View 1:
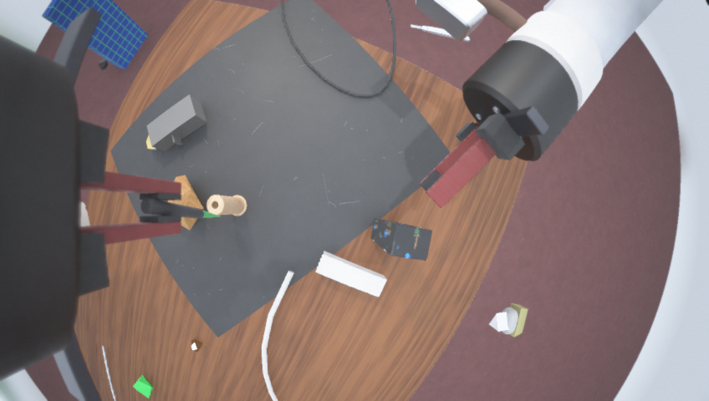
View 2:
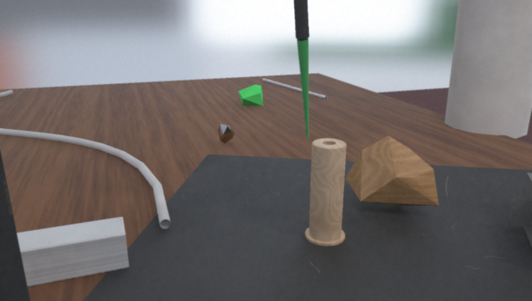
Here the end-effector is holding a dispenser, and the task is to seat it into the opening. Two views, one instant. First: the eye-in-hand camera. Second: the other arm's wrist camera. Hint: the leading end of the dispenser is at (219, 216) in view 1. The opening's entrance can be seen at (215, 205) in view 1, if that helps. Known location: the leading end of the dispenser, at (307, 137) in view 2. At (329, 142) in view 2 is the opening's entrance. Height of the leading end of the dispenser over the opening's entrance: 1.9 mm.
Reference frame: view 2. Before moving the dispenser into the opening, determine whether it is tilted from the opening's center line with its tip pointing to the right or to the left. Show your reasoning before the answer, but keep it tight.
Tip at (307, 137)
50 mm back along its center line: (302, 34)
If it were straight, that would be at (310, 30)
The difference has a component of 7.8 px to the left
At about 2.29 px/mm, that's 7.8 / 2.29 = 3.4 mm
Its back end leans asin(3.4 / 50) = 4° that way, so its tip points to the right
Final answer: right
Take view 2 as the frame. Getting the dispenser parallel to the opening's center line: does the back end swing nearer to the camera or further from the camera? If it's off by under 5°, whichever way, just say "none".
further
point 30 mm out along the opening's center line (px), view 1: (196, 204)
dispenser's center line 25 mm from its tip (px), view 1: (210, 215)
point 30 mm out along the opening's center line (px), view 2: (332, 80)
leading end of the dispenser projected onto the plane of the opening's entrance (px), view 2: (307, 141)
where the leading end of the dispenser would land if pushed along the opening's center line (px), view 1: (220, 216)
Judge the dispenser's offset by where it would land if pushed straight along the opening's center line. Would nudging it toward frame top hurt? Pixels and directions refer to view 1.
No
